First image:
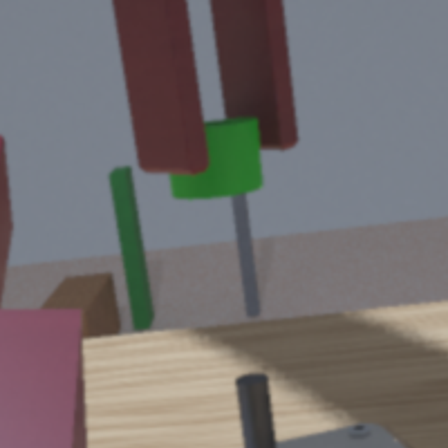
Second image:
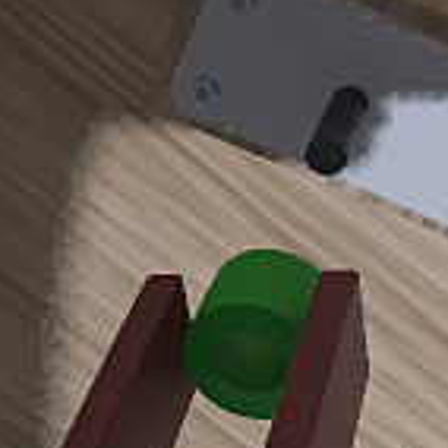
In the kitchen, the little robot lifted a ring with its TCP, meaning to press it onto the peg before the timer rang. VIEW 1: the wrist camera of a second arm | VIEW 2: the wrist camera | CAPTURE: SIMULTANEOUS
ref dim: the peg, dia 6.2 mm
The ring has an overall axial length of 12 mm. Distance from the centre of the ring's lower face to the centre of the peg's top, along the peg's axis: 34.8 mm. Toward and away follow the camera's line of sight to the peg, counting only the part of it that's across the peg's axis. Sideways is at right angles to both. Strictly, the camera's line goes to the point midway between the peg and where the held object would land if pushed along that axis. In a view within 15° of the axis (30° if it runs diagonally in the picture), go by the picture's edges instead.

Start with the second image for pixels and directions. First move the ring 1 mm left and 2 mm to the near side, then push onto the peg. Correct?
Yes. It's already straight, so go ahead.

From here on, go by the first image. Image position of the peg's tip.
(251, 378)

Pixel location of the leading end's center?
(217, 191)

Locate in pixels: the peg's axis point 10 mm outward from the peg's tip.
(244, 327)

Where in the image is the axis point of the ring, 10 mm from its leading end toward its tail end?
(211, 134)

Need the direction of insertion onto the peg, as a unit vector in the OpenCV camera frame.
[0.13, 0.95, 0.30]

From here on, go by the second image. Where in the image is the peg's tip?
(325, 157)

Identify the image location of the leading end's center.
(274, 304)

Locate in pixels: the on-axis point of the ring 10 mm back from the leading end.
(253, 354)

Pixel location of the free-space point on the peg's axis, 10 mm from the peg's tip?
(311, 189)

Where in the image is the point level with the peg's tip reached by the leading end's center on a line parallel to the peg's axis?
(327, 173)

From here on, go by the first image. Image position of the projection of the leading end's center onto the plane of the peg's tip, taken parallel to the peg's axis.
(242, 376)

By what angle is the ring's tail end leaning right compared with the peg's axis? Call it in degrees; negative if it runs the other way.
+1.0
